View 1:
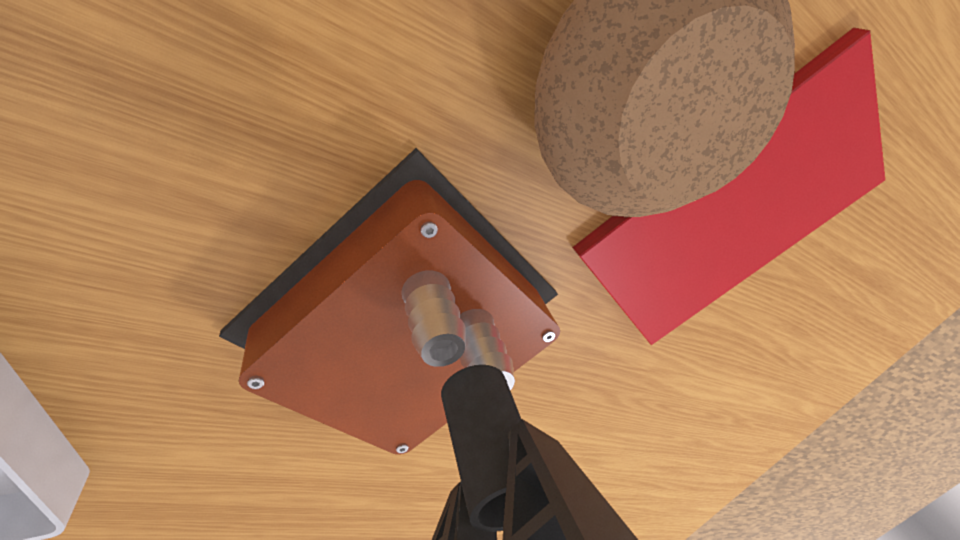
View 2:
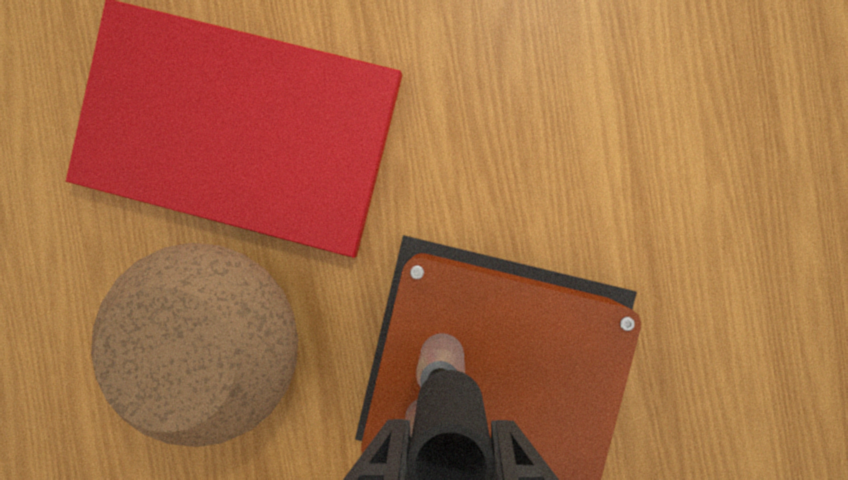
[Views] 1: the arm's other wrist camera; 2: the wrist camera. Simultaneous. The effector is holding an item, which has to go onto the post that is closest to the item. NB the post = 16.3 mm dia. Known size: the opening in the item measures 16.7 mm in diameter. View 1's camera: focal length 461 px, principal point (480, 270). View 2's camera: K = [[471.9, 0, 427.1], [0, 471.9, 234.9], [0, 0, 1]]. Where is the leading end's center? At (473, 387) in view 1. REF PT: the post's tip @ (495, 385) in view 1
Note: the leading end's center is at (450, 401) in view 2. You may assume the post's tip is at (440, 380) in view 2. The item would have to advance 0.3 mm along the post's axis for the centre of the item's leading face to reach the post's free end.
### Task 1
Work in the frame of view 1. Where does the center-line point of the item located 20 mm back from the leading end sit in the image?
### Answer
(490, 443)
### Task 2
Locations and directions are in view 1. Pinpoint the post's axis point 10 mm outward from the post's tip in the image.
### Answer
(505, 411)
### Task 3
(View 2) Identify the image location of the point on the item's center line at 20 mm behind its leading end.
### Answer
(450, 430)
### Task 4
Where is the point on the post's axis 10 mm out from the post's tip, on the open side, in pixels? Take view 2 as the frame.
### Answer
(439, 392)
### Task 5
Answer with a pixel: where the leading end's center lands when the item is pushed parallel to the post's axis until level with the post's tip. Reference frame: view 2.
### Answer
(450, 401)
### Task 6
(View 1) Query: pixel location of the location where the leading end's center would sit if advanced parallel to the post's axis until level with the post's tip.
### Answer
(473, 387)
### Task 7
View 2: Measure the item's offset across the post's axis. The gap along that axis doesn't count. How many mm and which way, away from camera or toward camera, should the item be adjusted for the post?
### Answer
6.4 mm toward the camera.
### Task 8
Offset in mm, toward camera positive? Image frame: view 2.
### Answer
-6.4 mm
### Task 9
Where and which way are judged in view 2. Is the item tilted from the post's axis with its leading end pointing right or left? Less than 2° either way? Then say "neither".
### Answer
neither
